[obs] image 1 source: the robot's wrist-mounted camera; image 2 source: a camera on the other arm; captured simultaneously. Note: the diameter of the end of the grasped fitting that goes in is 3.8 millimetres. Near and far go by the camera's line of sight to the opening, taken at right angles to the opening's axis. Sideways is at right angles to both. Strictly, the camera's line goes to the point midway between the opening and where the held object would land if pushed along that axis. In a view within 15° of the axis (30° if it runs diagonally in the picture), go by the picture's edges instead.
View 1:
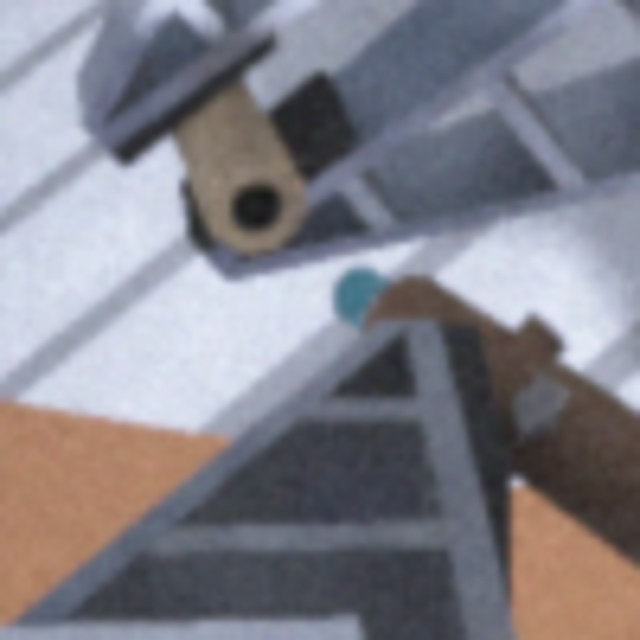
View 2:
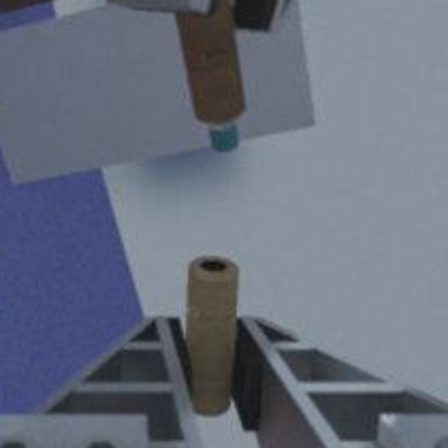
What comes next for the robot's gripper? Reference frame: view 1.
Swing the grasped fitting's back end 18 degrees left and 10 degrees closer to the camera, pivoting on its tip. Move the grasped fitting 3.4 mm left and 1.0 mm farther from the camera. Then push it straight in.
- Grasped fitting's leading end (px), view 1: (354, 291)
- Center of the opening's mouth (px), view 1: (256, 207)
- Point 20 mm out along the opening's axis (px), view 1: (314, 330)
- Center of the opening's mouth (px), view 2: (213, 265)
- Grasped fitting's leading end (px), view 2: (225, 145)
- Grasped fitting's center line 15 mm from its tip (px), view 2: (208, 44)
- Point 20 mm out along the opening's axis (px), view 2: (220, 137)
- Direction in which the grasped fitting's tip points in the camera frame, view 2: [0.24, 0.82, 0.52]
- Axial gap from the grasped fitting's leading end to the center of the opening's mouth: 19.8 mm
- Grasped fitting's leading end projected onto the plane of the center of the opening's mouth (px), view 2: (218, 276)
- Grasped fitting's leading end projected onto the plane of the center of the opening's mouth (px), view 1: (291, 175)
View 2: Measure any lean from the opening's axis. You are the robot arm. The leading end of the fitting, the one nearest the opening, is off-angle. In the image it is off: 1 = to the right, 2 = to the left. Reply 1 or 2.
1
